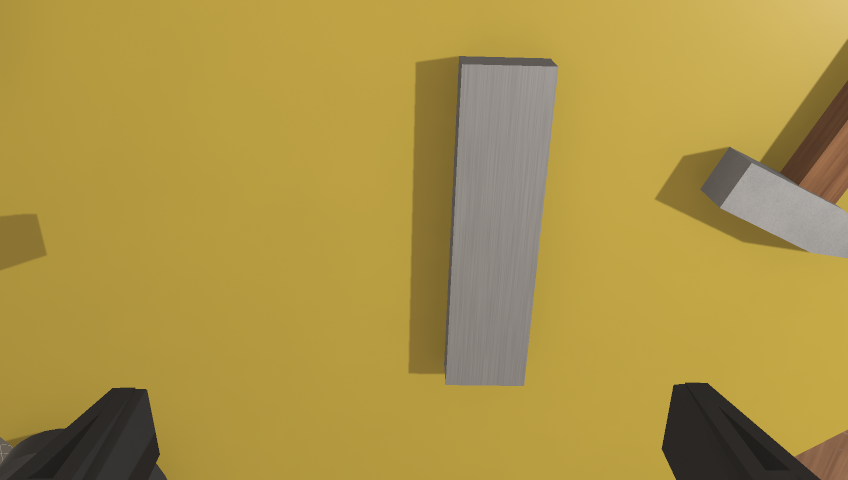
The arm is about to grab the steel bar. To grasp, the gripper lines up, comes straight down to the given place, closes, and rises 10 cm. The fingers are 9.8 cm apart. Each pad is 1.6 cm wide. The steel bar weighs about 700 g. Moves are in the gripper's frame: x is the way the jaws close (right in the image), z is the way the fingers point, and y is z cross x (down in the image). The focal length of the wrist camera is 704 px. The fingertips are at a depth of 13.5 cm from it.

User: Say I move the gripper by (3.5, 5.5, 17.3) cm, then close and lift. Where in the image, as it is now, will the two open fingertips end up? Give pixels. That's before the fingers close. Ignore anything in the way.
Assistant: (380, 267) and (599, 265)

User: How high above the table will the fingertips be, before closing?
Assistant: 0.5 cm

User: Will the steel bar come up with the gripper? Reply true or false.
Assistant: true
